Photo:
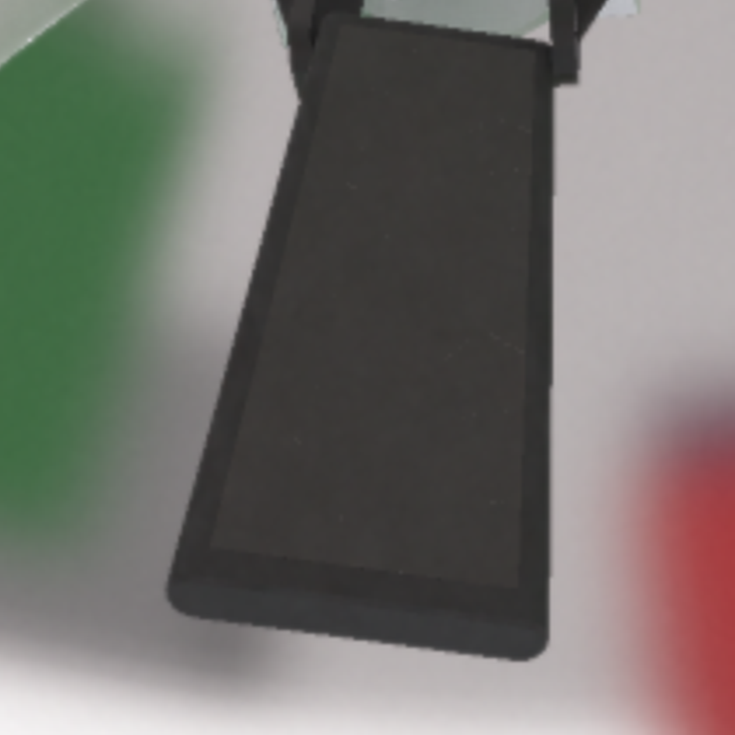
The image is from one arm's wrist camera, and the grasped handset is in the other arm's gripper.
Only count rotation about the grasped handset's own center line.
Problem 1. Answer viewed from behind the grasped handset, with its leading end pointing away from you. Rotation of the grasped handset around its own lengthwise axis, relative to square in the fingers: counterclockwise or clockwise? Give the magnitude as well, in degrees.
15.4° counterclockwise
